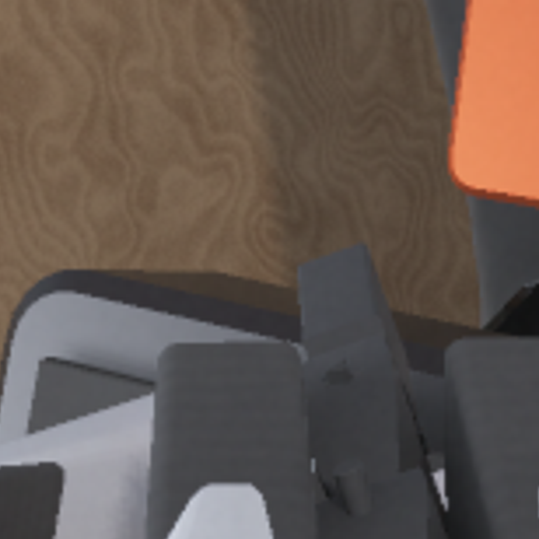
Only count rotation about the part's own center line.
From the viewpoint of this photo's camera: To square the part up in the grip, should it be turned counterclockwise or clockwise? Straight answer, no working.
clockwise
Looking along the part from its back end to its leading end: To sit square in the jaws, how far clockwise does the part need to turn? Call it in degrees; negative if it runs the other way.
19
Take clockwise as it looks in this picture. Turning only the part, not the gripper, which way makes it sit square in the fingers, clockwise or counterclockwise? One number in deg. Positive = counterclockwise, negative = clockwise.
-19
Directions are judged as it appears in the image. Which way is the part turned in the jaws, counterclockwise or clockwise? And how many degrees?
19° counterclockwise
